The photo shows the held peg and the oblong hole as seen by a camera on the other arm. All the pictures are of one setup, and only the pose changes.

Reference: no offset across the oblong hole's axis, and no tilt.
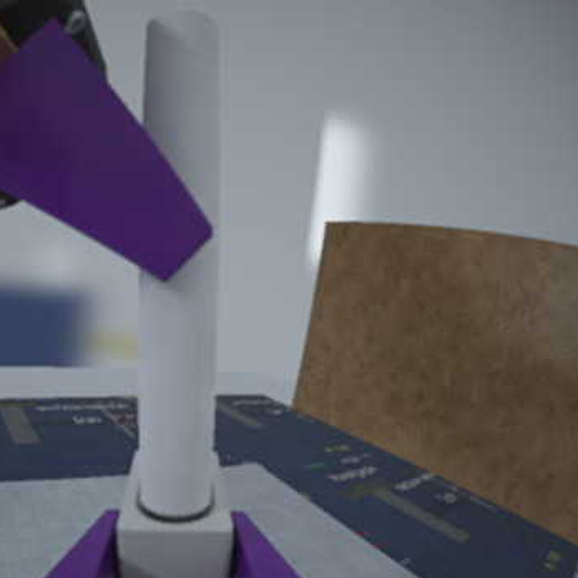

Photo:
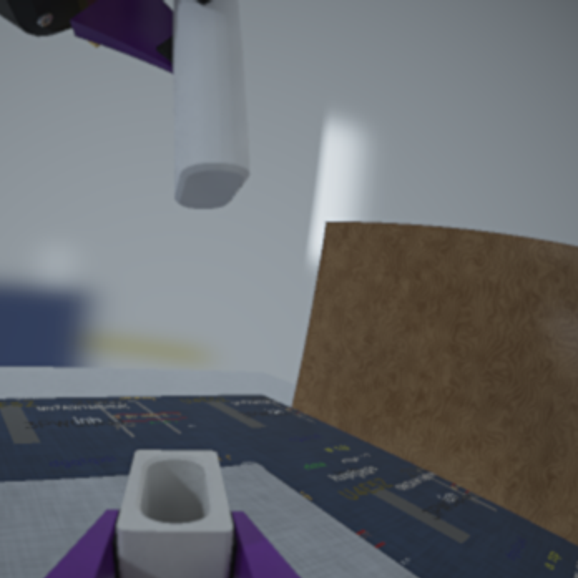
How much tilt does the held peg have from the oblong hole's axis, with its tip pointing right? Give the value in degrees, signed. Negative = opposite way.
1

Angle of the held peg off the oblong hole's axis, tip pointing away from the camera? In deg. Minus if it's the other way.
-4

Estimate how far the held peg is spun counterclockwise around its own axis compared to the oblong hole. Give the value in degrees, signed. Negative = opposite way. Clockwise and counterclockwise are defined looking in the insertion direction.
4

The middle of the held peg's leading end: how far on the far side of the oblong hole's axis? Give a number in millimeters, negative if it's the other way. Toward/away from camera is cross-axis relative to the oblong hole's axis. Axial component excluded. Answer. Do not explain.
10.1

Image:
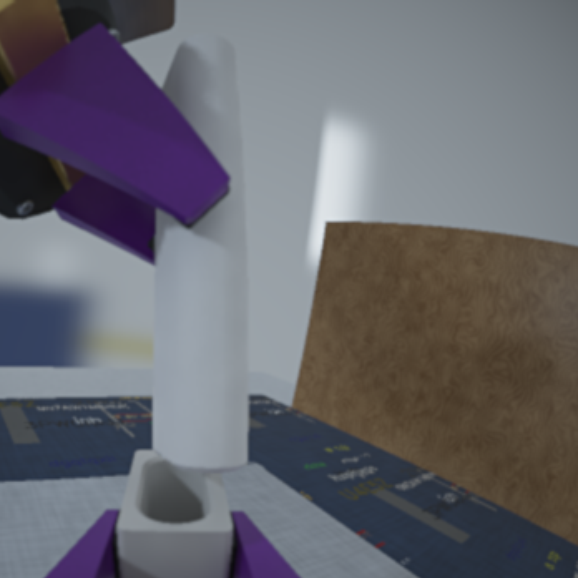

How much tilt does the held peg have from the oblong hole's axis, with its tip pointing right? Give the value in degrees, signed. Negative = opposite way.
1

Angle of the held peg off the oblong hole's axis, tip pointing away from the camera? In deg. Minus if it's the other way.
-14

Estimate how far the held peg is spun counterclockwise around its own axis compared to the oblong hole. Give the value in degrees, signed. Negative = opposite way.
15

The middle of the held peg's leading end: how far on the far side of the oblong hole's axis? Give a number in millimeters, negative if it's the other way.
-3.7

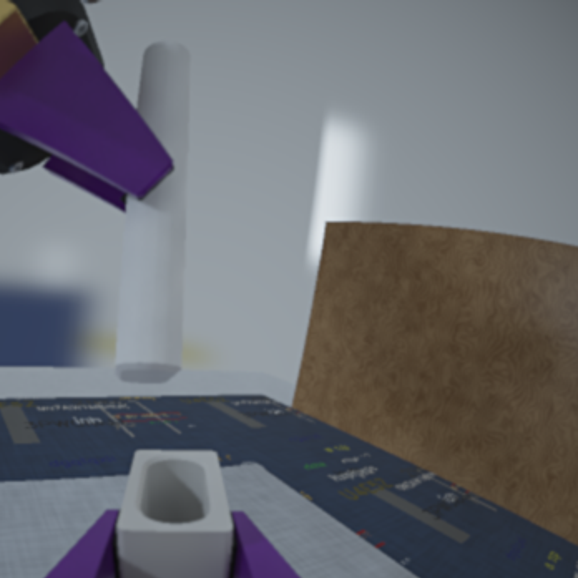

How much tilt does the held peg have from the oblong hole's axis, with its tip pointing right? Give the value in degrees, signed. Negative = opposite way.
-2

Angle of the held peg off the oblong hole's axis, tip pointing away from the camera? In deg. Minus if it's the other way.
-18

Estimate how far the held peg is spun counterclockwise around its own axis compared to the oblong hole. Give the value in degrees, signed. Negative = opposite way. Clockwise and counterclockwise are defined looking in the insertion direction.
8

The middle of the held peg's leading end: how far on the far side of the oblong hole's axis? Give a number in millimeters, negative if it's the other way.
12.0

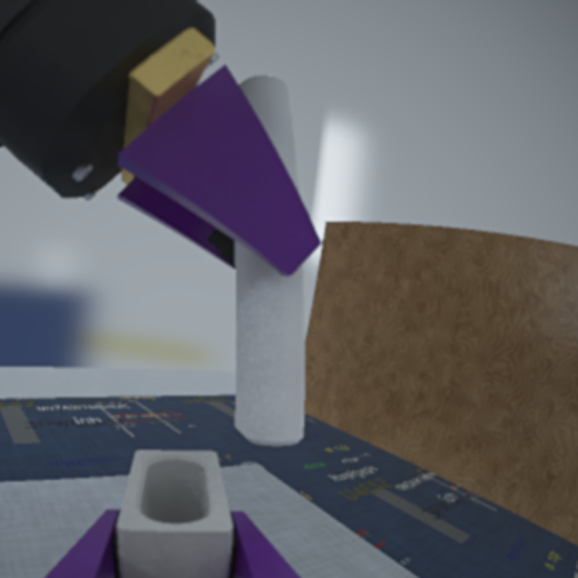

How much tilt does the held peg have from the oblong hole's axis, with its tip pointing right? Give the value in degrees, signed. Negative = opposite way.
2

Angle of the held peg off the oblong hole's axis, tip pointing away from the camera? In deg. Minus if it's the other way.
-10

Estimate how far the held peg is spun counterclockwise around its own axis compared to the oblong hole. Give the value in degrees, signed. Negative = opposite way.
0

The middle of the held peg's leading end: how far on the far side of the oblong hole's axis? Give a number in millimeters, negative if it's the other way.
21.2

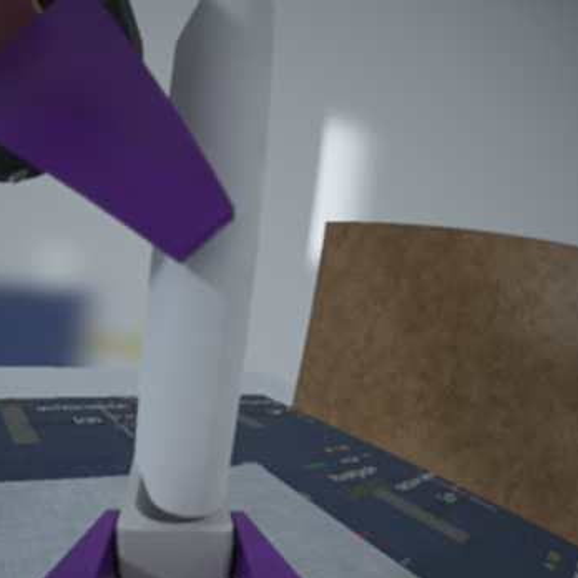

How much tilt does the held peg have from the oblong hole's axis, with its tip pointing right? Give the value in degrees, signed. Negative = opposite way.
-5

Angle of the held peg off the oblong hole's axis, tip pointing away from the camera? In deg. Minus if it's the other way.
1

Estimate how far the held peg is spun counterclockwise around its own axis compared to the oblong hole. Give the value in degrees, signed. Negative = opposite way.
15

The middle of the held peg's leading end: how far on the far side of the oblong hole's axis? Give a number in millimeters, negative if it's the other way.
-4.6

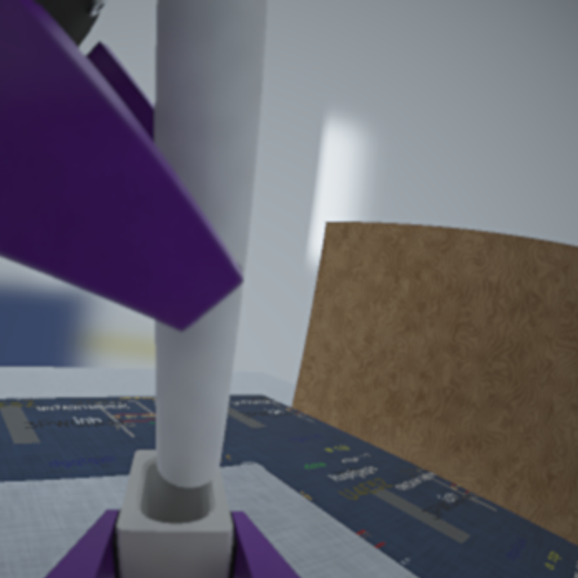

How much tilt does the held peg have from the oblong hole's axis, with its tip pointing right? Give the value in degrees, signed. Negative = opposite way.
-1

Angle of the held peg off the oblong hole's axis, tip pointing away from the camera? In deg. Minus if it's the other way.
27

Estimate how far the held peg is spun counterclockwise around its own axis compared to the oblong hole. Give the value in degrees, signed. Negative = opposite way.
0

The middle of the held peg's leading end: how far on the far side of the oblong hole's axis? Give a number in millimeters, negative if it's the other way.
11.5

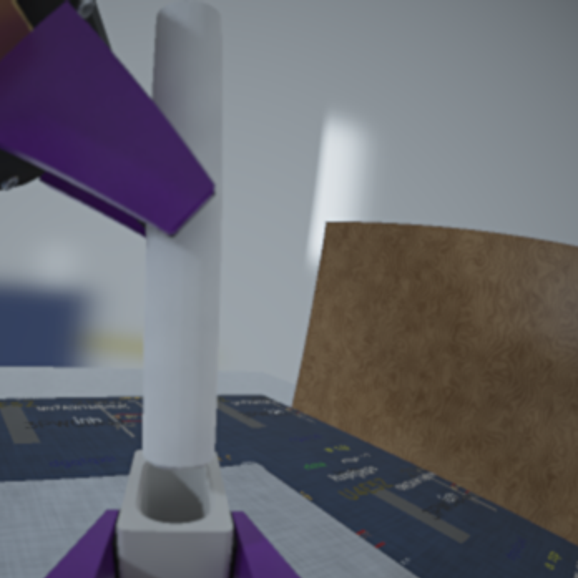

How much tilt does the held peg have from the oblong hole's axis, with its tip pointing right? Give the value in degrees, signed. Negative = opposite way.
0

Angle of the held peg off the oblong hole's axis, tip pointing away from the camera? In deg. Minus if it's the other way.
-3

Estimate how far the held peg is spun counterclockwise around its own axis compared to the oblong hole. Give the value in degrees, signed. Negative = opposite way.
-1

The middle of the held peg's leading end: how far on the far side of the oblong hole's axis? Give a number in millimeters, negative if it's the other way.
2.3
